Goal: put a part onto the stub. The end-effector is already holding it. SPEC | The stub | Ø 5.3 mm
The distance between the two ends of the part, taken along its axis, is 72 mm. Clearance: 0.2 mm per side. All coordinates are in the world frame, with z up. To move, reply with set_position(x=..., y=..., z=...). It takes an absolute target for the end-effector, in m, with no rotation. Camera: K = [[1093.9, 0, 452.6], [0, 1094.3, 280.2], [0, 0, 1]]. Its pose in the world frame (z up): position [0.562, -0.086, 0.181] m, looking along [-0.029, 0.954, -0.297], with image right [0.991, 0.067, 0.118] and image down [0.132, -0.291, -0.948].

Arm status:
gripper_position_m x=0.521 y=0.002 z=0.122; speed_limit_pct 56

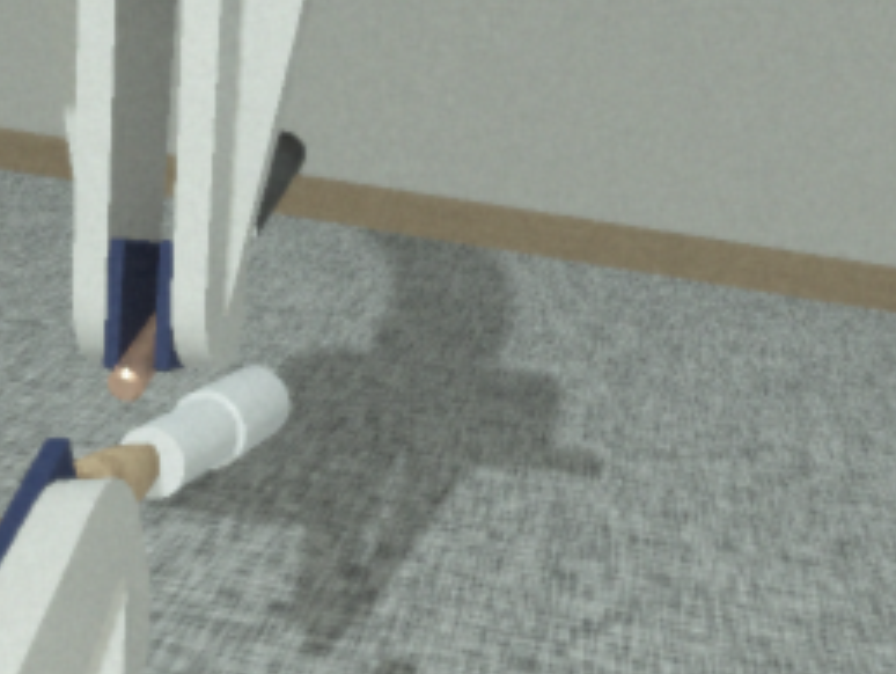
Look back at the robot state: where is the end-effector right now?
x=0.521 y=0.002 z=0.122
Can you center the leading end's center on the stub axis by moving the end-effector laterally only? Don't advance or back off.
set_position(x=0.501, y=0.002, z=0.119)
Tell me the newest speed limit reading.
56%
